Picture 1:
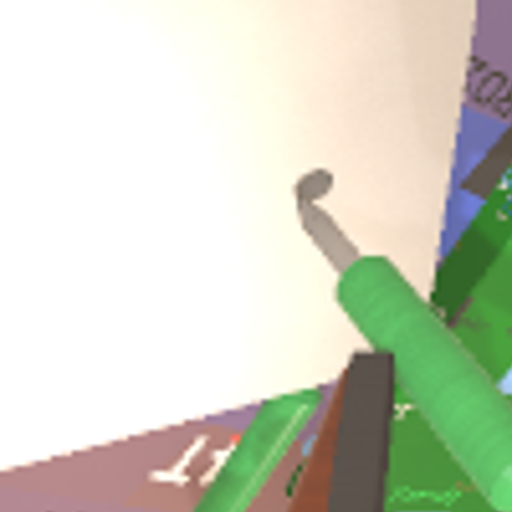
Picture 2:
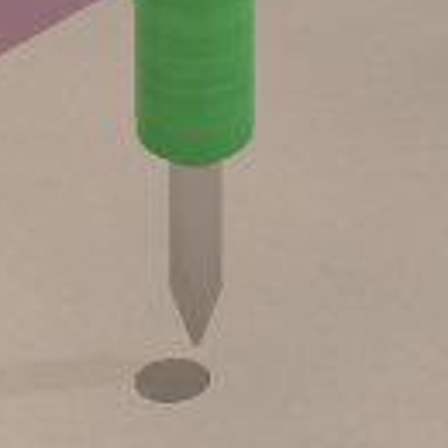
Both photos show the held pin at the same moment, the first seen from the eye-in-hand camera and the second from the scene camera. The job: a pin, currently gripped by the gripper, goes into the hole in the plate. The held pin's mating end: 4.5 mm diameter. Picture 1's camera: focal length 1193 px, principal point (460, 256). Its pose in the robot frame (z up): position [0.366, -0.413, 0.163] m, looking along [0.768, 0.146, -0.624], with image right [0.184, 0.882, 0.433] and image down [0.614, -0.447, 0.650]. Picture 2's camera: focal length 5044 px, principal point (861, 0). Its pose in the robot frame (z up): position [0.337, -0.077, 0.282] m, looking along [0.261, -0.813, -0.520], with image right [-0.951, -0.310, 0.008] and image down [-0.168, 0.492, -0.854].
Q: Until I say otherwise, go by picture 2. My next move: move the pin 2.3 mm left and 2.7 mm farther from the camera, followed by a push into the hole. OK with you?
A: No. That move goes the wrong way. Swing the pin's tail end 3° left and 8° farther from the camera, pivoting on its tip. Shift the pin 2.3 mm left and 2.7 mm closer to the camera. Then slide it straight in.
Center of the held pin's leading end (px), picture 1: (297, 198)
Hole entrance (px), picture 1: (314, 185)
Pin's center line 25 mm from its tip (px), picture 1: (365, 283)
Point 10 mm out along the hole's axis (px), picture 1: (336, 224)
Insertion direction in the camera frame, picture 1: [-0.43, -0.65, 0.62]
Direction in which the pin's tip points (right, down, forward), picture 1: [-0.50, -0.53, 0.68]
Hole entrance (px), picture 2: (172, 380)
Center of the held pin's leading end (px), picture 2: (196, 343)
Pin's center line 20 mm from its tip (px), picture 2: (195, 171)
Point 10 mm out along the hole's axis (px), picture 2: (164, 286)
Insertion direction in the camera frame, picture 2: [-0.01, 0.85, 0.52]
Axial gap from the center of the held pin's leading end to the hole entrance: 1.8 mm
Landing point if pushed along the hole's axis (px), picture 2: (197, 360)
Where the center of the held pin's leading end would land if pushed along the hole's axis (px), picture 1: (293, 191)
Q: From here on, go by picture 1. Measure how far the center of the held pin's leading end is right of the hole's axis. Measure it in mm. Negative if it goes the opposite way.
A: -3.4
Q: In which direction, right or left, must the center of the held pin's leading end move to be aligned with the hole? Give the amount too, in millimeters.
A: 3.4 mm right
